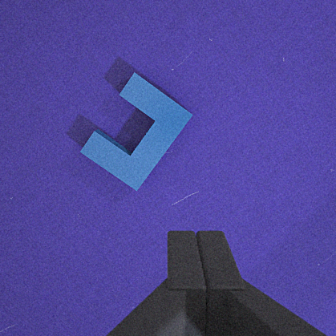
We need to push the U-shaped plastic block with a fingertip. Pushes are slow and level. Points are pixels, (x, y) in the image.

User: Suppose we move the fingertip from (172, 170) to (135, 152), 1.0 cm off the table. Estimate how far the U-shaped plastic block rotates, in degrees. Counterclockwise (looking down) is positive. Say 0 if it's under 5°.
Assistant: -26
